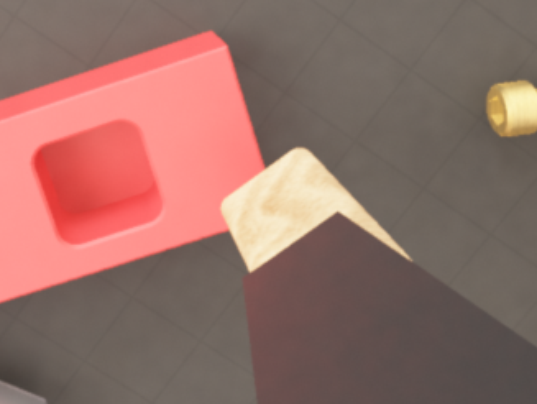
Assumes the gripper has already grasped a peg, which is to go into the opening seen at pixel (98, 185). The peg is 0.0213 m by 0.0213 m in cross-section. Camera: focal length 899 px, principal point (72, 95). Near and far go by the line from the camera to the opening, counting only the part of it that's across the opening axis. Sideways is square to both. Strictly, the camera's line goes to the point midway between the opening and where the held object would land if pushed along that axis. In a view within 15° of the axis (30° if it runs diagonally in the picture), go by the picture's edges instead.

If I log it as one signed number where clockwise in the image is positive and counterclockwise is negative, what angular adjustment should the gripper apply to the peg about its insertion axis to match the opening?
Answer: 19.1°
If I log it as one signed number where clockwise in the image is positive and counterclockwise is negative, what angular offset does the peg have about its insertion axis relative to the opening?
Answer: -19.1°
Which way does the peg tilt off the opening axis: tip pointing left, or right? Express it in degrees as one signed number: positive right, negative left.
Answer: +0.1
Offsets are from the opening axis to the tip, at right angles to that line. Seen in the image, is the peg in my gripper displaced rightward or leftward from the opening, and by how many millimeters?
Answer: Rightward, 34.8 mm
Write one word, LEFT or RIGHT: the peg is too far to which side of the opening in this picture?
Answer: RIGHT
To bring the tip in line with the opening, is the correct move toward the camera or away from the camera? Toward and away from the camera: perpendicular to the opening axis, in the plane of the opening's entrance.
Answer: Toward
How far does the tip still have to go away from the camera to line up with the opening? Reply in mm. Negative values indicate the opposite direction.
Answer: -14.7
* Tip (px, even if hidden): (288, 212)
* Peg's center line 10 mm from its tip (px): (300, 230)
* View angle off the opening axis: 17.9°
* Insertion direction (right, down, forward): [0.00, -0.21, 0.98]
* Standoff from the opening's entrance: 16.5 mm
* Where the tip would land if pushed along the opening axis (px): (270, 187)
